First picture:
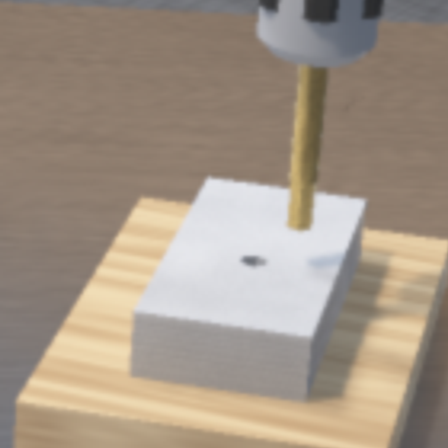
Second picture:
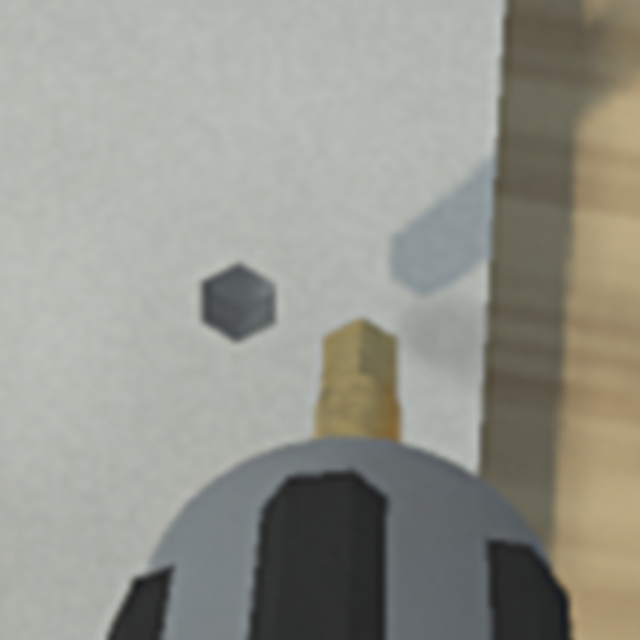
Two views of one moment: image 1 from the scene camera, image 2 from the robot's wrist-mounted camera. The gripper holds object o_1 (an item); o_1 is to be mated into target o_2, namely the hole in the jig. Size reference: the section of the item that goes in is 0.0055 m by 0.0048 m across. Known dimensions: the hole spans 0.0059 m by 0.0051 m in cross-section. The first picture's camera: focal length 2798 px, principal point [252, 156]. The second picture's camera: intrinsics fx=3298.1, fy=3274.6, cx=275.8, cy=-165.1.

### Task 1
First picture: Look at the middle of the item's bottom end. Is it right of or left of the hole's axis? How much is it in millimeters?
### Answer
Right, 8.3 mm
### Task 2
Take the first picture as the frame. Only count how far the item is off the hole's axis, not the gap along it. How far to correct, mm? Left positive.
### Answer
8.3 mm
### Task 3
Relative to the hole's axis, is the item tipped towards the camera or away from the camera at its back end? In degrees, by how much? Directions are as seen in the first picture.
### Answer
0 degrees
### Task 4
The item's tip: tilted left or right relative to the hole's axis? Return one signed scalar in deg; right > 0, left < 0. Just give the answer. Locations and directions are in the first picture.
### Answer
0
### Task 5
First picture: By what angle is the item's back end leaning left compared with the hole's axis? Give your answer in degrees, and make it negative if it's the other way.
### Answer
0
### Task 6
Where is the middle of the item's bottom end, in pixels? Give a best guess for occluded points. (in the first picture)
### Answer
[299, 227]
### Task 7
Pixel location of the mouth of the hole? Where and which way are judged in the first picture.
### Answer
[254, 261]
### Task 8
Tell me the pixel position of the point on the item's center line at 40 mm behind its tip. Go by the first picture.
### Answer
[317, 33]
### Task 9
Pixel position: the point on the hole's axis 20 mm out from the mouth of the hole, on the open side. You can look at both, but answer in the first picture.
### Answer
[262, 167]
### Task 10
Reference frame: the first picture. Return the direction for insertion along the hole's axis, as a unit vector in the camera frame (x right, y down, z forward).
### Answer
[-0.08, 0.93, 0.35]
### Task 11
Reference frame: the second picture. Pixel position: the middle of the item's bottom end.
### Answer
[360, 354]
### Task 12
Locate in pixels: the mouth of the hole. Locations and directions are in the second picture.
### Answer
[238, 302]
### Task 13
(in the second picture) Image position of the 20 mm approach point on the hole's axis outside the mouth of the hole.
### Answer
[221, 422]
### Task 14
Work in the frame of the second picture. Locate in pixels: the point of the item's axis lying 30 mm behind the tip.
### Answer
[352, 559]
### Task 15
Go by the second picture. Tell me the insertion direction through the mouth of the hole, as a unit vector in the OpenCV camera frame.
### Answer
[0.04, -0.23, 0.97]
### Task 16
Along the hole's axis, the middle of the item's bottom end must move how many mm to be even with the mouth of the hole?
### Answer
8.5 mm
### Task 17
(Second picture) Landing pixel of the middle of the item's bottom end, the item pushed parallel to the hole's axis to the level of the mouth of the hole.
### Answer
[362, 306]
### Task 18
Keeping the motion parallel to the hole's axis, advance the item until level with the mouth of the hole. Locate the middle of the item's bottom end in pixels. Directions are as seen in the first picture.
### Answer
[295, 266]
